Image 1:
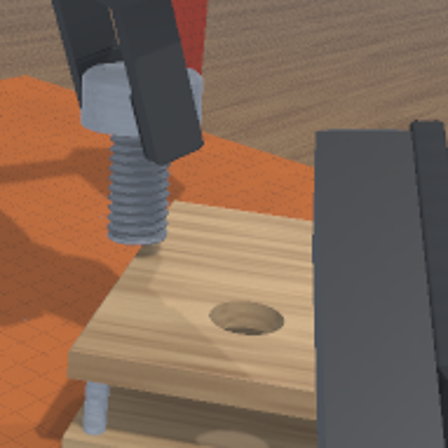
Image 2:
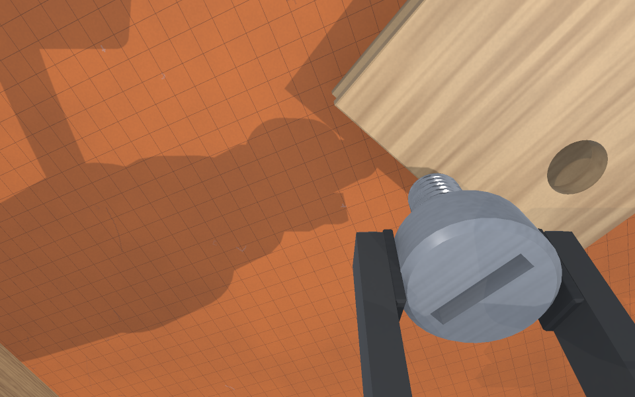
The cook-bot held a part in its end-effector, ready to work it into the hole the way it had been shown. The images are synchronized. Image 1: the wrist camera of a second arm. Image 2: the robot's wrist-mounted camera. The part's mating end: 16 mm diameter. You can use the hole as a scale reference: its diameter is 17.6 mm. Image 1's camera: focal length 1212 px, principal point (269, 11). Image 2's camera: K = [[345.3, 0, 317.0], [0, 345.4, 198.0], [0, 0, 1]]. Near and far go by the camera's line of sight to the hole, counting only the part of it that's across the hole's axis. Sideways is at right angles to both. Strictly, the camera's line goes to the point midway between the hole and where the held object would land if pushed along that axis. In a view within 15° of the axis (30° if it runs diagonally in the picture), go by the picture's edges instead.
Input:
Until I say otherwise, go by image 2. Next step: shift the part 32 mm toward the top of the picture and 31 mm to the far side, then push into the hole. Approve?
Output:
Not yet. Swing the part's back end 3 degrees toward the top of the picture and 4 degrees to the far side, pivoting on its tip. Then make that move, and slide it straight in.
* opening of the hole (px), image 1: (246, 317)
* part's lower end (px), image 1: (137, 237)
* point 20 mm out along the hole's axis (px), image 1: (255, 236)
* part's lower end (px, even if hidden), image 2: (433, 196)
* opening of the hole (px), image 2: (577, 168)
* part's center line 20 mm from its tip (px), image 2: (449, 229)
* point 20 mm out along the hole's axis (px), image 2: (630, 195)
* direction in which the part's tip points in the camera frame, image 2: [0.10, -0.43, 0.90]
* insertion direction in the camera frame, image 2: [0.00, -0.43, 0.90]
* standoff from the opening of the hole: 4 mm
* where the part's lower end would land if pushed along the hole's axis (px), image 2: (430, 191)
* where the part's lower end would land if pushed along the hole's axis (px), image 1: (136, 250)
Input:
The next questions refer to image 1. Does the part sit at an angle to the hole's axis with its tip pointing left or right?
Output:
right
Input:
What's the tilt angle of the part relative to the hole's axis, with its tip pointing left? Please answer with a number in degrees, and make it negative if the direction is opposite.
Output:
-3
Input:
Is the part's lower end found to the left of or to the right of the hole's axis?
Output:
left
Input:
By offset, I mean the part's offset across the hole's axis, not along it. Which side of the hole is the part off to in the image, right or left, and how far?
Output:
Left, 28 mm
